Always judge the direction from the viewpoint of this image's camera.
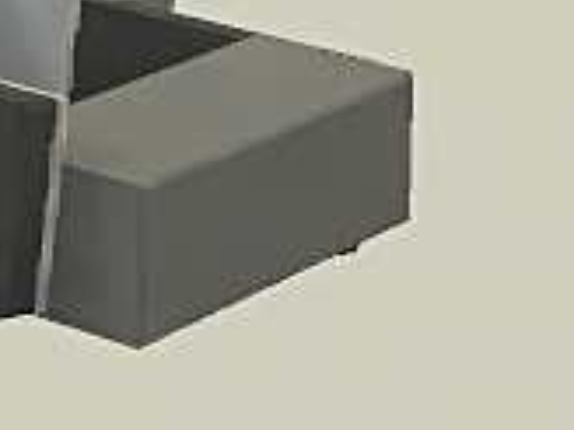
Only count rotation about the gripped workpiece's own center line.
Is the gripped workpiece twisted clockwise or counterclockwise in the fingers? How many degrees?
counterclockwise, 10°
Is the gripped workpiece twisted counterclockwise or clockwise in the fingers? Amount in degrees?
counterclockwise, 10°
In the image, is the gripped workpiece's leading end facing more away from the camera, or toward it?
toward
